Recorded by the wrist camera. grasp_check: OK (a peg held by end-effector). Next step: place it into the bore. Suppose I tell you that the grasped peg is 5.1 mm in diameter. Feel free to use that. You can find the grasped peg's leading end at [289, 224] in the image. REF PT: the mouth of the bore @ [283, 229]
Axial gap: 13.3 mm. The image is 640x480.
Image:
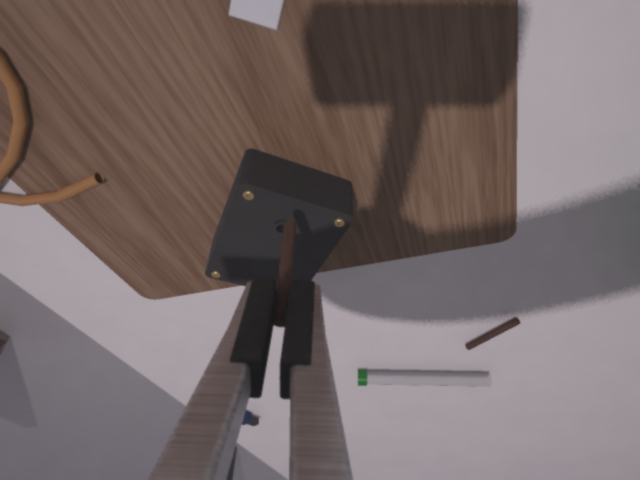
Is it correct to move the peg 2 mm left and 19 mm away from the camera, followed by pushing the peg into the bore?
Yes. It's already straight, so go ahead.
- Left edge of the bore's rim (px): [276, 228]
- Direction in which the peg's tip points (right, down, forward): [0.03, -0.77, 0.64]
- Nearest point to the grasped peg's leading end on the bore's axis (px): [281, 252]
